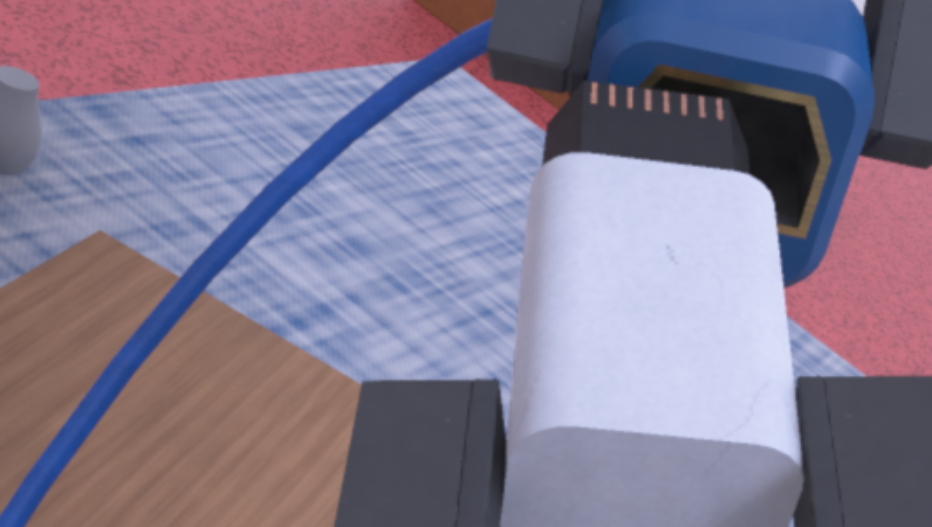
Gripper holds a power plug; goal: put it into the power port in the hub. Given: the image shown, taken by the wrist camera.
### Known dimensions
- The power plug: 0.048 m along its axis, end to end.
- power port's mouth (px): (718, 151)
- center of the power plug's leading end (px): (646, 146)
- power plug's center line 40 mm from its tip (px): (648, 431)
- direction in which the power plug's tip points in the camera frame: [-0.01, -0.72, 0.70]
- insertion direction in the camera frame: [0.06, -0.64, 0.76]
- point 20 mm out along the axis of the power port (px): (712, 260)
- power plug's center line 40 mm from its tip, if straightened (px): (613, 396)
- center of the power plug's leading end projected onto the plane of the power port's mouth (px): (647, 138)
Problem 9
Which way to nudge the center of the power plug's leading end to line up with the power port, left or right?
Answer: right
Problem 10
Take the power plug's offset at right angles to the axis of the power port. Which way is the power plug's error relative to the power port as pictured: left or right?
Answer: Left
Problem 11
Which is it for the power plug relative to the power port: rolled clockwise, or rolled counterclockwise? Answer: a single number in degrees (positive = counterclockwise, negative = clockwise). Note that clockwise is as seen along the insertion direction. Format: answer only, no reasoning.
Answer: +2.1
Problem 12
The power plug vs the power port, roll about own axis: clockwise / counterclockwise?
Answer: counterclockwise
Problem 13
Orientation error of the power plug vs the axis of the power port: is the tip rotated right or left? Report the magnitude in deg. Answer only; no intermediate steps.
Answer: left, 4.4 degrees
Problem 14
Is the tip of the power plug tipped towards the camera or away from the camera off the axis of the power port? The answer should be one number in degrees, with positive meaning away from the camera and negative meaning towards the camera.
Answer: -5.5
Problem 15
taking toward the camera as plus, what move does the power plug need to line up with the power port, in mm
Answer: -0.8 mm
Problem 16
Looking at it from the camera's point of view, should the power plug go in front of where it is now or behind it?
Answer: behind
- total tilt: 7.0 degrees
